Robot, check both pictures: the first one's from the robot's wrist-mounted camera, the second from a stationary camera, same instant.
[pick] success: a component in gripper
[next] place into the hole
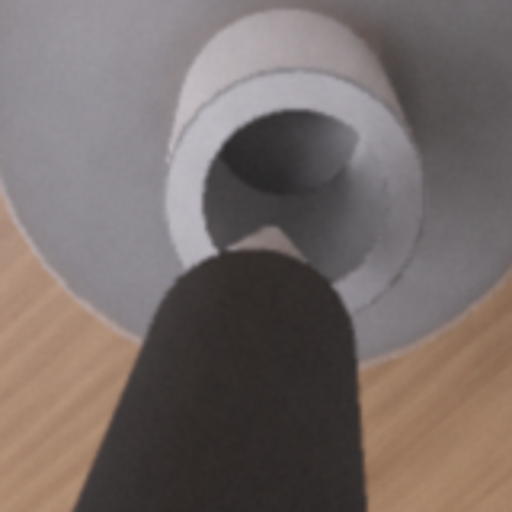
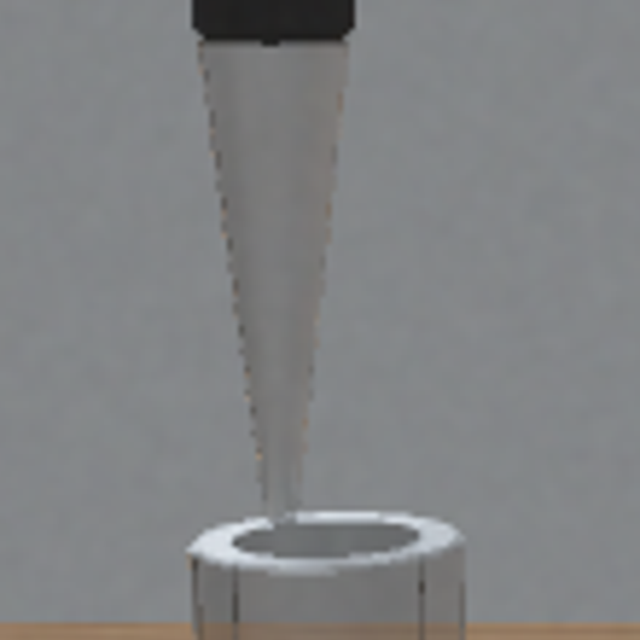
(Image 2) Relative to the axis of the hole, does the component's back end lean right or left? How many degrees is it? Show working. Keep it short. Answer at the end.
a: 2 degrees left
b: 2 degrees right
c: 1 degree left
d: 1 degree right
Leading end at x=281, y=522
30 mm back along its center line: x=275, y=139
If it were straight, that would be at x=264, y=141
The difference has a component of 10.7 px right
At about 12.96 px/mm, that's 10.7 / 12.96 = 0.8 mm
Its back end leans asin(0.8 / 30) = 2° that way, so its leading end points left
Answer: b

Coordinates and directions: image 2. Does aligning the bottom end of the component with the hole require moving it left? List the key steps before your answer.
Leading end at x=281, y=522, hole at x=326, y=538
Gap along the axis ≈ 1.5 mm
Pushed straight in, it lands at x=282, y=540
Its miss has a component of 44.0 px left
Scale that way ≈ 12.76 px/mm
Offset = 44.0 / 12.76 = 3.4 mm
Answer: No

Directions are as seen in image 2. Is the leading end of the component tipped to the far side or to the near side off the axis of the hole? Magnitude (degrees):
Near side, 4 degrees
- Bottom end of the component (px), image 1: x=270, y=241
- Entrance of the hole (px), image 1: x=294, y=202
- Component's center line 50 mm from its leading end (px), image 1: x=244, y=398
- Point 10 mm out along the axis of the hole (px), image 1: x=297, y=230
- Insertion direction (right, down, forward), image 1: [0.00, -0.35, 0.94]
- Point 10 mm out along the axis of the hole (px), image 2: x=320, y=413
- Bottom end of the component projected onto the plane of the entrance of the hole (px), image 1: x=270, y=236

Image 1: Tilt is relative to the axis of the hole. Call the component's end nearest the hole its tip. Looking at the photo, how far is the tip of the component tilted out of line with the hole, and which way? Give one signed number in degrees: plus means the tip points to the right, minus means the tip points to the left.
2°

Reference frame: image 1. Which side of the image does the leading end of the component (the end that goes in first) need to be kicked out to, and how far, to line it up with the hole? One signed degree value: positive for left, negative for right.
2°
